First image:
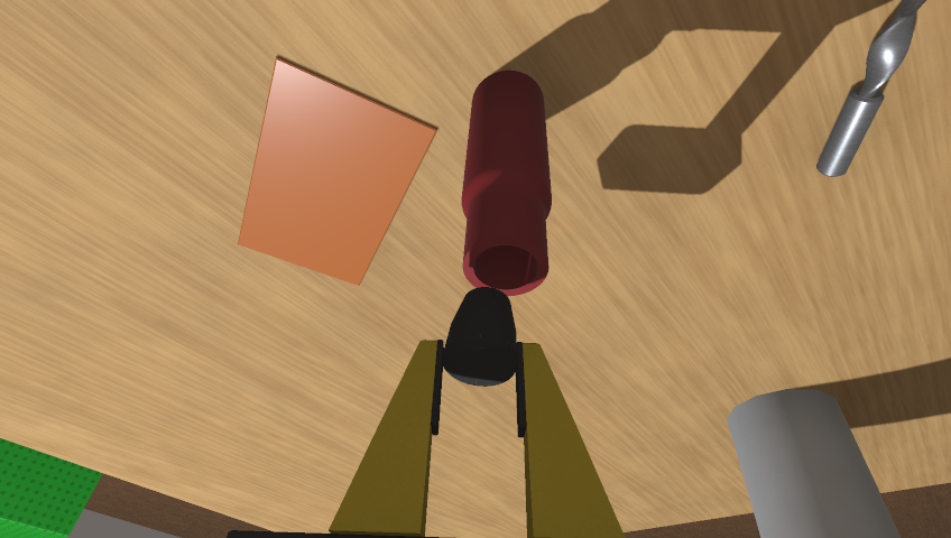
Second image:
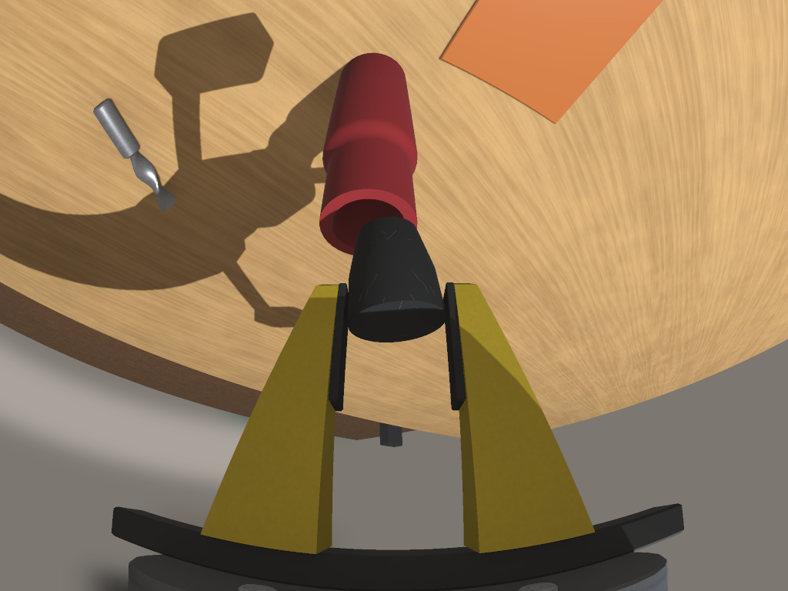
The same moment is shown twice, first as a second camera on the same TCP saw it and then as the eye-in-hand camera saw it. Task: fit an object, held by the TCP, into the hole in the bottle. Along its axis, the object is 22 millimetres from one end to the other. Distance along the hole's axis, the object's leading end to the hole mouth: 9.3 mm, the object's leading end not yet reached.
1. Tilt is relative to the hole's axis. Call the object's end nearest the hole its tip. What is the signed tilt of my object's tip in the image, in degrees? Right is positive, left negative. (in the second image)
-4°

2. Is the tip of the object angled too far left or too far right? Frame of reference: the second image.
Too far left

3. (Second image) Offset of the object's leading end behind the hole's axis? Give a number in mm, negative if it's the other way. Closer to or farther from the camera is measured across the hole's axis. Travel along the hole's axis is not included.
-6.1

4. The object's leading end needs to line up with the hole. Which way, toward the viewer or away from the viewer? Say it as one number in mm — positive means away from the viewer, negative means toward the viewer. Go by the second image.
6.1

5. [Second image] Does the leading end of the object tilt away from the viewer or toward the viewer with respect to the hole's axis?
toward

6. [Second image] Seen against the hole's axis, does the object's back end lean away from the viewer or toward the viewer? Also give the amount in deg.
away, 4°
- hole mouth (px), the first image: (505, 268)
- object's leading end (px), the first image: (487, 303)
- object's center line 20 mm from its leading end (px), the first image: (479, 357)
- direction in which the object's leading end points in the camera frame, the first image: [0.13, -0.68, 0.72]
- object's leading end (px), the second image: (387, 236)
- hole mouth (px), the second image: (368, 226)
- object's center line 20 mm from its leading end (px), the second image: (396, 313)
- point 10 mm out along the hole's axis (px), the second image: (367, 255)
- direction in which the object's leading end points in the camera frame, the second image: [-0.10, -0.88, 0.46]
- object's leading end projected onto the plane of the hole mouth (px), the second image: (386, 209)
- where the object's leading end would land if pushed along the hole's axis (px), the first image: (488, 280)

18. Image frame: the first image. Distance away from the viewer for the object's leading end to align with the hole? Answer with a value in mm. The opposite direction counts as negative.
-5.8

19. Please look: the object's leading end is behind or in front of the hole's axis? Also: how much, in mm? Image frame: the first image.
behind, 5.8 mm
